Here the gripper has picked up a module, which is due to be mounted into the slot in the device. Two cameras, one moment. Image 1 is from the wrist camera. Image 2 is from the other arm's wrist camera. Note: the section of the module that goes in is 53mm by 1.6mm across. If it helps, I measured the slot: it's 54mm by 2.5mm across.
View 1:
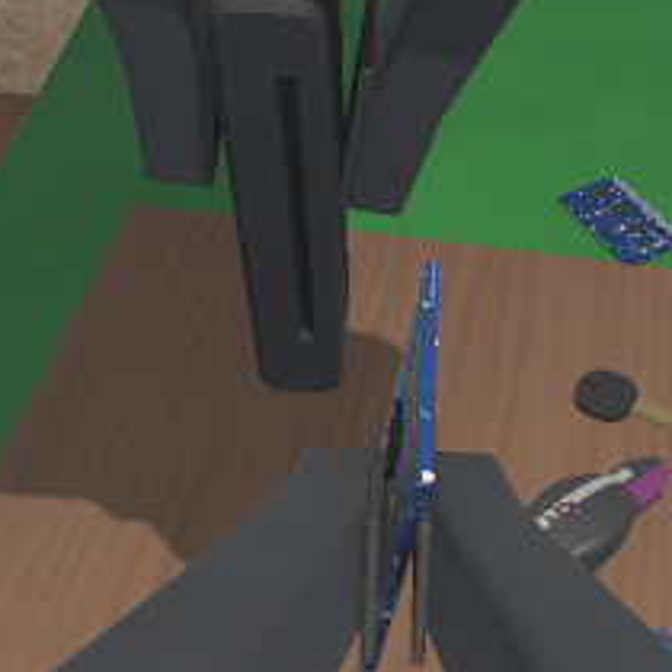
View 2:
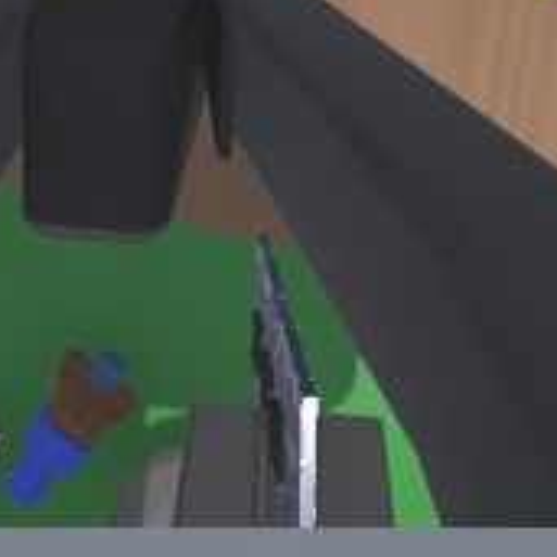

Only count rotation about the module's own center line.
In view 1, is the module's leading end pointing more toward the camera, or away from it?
away

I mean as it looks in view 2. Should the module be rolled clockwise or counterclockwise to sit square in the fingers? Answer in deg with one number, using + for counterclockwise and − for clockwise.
-7

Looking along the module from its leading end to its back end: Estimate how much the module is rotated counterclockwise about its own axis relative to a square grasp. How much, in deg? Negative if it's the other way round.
7

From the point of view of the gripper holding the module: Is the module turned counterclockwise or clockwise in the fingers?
clockwise
